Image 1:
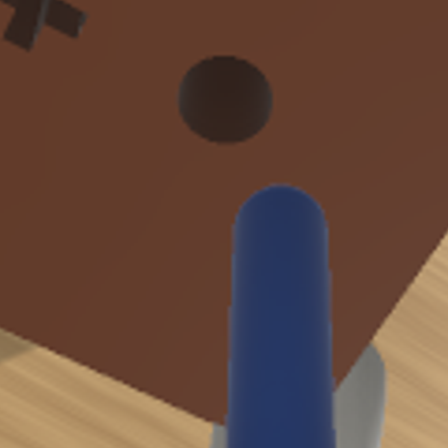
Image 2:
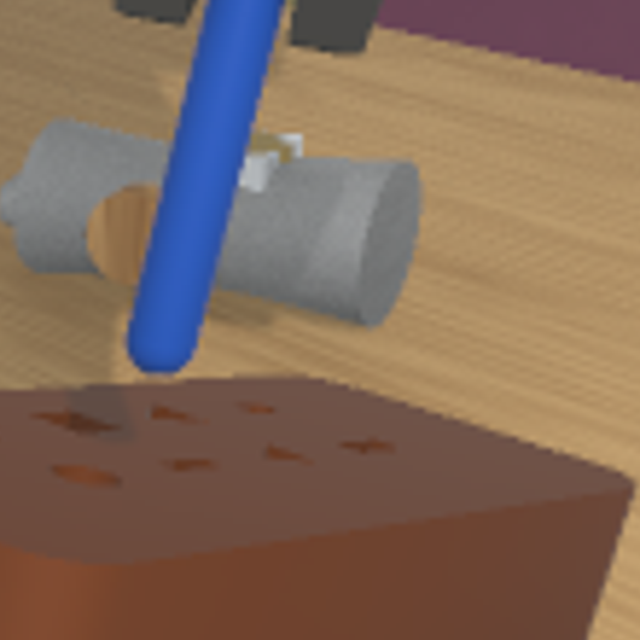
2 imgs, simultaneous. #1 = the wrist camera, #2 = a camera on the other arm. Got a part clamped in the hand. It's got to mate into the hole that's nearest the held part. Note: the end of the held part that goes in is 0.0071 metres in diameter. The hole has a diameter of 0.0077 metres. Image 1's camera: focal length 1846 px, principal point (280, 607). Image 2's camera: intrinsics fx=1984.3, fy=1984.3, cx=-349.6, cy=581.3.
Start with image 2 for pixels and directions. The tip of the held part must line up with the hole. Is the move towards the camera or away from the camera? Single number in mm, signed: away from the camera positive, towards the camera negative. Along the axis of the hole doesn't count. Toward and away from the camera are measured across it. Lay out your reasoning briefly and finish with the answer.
Image 2: tip at (152, 374), hole at (86, 475)
Image 1: tip at (280, 208), hole at (225, 100)
Let g be the gap along the axis, d the offset away from image 2's camera, and s the offset to the right in image 2
s ≈ 4.3 mm
In image 2 it looks 11.3 mm out along the axis: 0.97 g + 0.24 d = 11.3
In image 1 it looks 7.5 mm out along the axis: 0.45 g - 0.87 d - 0.2 s = 7.5
Solving: g = 12.4 mm, d = -3.2 mm
So: 3.2
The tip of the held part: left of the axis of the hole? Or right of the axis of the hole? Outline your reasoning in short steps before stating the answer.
Tip at (152, 374), hole at (86, 475)
Gap along the axis ≈ 12.4 mm
Pushed straight in, it lands at (125, 491)
Its miss has a component of 42.1 px right
Scale that way ≈ 9.82 px/mm
Offset = 42.1 / 9.82 = 4.3 mm
So: right
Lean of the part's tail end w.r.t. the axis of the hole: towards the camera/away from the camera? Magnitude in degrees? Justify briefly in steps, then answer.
If it were straight, the part would be seen about 79° from end-on
It's seen about 78° from end-on
Its tail end leans 79 - 78 = 1° towards the camera, so its tip points away from the camera
So: towards, 1°
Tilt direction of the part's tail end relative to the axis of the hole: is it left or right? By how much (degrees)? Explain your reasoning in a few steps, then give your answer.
Tip at (152, 374)
30 mm back along its center line: (227, 73)
If it were straight, that would be at (223, 72)
The difference has a component of 4.6 px right
At about 10.7 px/mm, that's 4.6 / 10.7 = 0.4 mm
Its tail end leans asin(0.4 / 30) = 1° that way, so its tip points left
So: right, 1°
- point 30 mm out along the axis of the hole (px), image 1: (208, 307)
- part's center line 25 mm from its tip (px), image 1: (280, 407)
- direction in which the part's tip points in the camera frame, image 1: [0.00, -0.68, 0.73]
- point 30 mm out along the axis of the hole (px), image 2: (150, 190)
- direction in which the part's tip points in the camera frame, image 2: [-0.15, 0.93, 0.35]
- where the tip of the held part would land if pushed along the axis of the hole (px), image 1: (283, 130)
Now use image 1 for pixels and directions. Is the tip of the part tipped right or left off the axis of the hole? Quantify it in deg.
left, 1°
